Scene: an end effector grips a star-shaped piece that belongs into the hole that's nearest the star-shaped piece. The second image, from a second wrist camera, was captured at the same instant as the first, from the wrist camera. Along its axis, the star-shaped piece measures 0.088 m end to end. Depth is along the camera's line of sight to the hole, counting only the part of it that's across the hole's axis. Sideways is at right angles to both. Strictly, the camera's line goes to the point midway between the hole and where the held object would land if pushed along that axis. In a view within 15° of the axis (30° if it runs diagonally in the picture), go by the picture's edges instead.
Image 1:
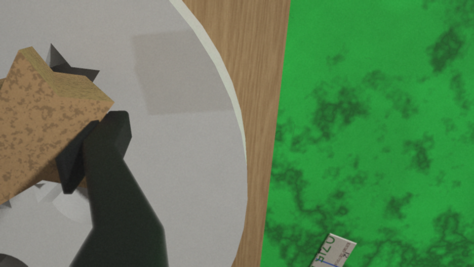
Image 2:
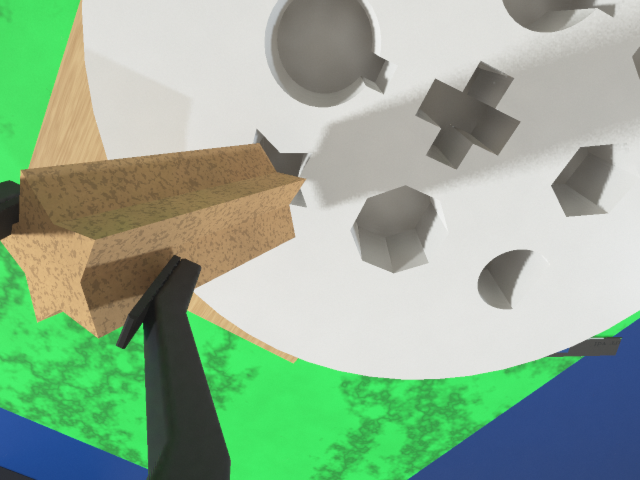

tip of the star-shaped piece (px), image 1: [40, 93]
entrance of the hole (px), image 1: [62, 87]
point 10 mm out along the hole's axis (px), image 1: [52, 91]
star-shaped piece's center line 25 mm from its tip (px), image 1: [39, 101]
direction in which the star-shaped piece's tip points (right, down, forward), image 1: [-0.45, -0.22, 0.87]
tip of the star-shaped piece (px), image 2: [265, 195]
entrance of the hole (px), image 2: [270, 177]
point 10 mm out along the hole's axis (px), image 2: [267, 184]
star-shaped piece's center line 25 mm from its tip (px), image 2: [226, 207]
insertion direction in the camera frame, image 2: [0.03, -0.48, 0.88]
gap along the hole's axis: 19.0 mm
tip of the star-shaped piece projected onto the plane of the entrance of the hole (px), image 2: [271, 180]
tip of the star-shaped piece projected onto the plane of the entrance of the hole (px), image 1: [59, 85]
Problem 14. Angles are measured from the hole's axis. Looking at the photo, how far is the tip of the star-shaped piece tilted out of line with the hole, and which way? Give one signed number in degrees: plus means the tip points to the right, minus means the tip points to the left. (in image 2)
27.2°
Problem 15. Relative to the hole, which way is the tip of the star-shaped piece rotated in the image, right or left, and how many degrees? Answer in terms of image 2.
Right, 27.2 degrees
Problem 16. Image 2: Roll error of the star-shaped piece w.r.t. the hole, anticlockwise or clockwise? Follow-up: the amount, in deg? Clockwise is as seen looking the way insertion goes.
4.3° clockwise
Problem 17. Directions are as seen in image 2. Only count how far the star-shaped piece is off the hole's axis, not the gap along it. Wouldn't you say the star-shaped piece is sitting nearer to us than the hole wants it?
No
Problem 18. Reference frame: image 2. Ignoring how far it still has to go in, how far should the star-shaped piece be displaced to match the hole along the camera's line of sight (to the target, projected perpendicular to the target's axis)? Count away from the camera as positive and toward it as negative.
-1.2 mm
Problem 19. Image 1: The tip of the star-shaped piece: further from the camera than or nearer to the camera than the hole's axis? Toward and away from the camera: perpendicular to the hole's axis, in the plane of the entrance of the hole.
further
